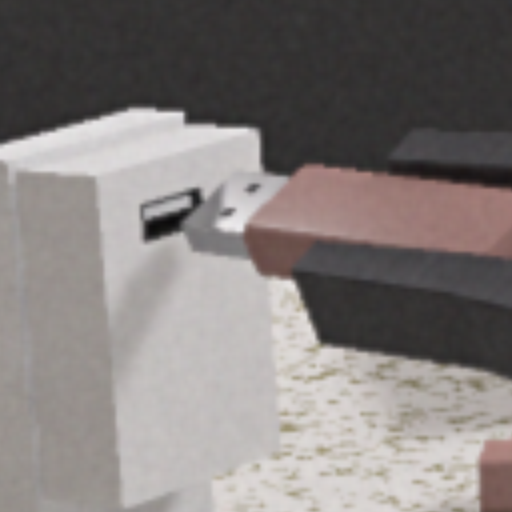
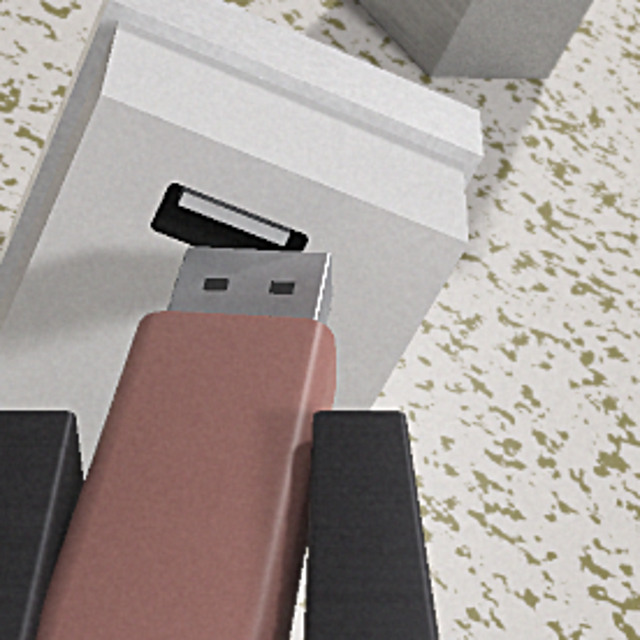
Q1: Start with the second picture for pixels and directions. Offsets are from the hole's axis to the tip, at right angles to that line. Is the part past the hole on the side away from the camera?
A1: Yes
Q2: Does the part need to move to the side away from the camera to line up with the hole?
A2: No
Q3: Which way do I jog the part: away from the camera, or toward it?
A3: toward
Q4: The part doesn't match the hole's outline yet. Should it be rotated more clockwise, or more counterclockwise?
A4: It should be rotated more clockwise.
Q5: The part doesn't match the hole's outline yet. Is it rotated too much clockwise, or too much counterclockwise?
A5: It's rotated too much counterclockwise.
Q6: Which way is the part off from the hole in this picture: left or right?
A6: right
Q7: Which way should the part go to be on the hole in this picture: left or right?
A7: left
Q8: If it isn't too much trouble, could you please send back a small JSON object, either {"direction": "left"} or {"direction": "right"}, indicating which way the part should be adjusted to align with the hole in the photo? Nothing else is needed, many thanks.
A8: {"direction": "left"}
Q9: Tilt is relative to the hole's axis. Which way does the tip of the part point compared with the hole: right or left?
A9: Right
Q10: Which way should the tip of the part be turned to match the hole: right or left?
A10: Left
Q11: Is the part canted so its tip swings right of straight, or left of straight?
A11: Right
